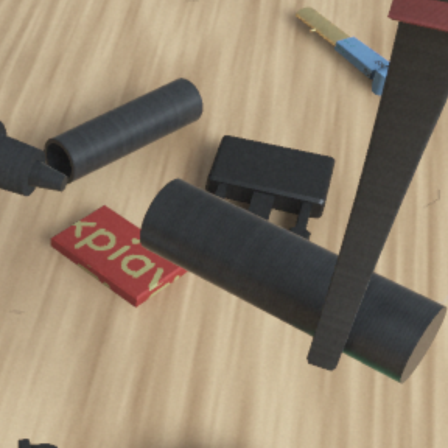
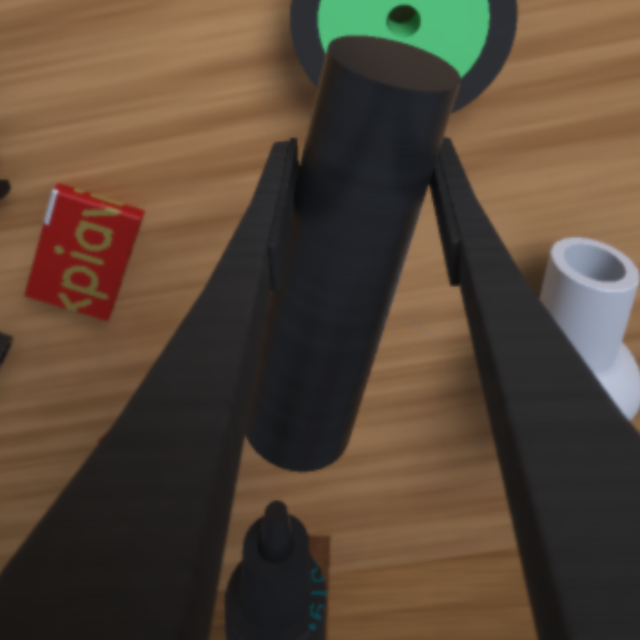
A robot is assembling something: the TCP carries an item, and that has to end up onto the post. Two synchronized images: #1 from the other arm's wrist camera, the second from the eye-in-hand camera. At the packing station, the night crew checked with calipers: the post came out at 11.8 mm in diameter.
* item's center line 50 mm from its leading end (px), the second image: (383, 101)
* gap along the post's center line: 23 mm

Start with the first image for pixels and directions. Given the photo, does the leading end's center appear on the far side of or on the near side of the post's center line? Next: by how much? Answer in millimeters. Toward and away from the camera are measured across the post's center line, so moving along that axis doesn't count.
near side, 5 mm
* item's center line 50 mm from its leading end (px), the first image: (395, 331)
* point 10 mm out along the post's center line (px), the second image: (276, 463)

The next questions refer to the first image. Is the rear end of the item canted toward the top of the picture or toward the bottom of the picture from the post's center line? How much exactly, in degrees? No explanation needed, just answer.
down, 7 degrees

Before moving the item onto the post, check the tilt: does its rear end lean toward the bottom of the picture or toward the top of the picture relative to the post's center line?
down

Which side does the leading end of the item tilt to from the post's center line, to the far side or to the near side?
far side

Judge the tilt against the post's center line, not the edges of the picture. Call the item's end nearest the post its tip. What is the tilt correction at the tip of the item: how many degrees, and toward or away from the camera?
9° toward the camera
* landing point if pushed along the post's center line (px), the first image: (58, 176)
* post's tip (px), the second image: (276, 511)
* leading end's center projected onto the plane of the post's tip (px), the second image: (294, 539)
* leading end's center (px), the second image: (296, 420)
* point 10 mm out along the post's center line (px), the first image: (106, 198)
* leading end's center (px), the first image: (161, 213)
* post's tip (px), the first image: (64, 183)

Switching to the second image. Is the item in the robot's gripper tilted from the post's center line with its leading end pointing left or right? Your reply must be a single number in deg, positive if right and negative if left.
-11
